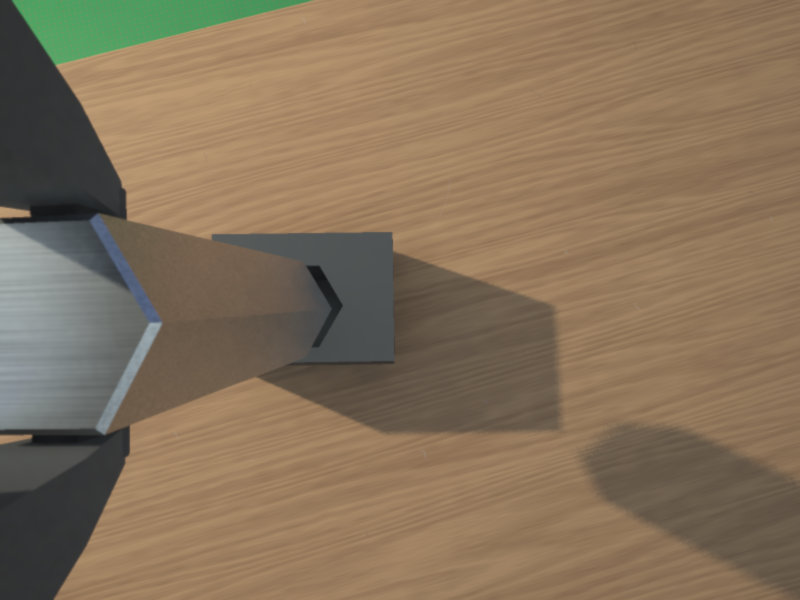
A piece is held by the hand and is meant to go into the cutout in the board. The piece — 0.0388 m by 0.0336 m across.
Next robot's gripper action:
Swing the piece's tail end 6.0 degrees right and 8.3 degrees toward the top of the picture, pivoting on its tip. Move the piece 6 mm toward the top of the picture. Then guide it straight in.
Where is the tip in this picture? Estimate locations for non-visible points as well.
(278, 310)
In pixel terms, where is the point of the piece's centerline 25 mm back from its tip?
(254, 311)
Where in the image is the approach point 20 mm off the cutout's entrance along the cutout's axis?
(286, 299)
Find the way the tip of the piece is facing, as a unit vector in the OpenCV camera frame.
[0.10, 0.00, 1.00]
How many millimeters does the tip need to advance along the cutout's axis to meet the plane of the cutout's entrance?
Hard to tell from nearly end-on: about 25 to 51 mm. A side view would help.
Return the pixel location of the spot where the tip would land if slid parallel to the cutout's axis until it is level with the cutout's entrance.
(294, 320)
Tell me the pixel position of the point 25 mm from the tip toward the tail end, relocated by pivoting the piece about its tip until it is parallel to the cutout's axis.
(262, 300)
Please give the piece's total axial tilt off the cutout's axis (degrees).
10.3
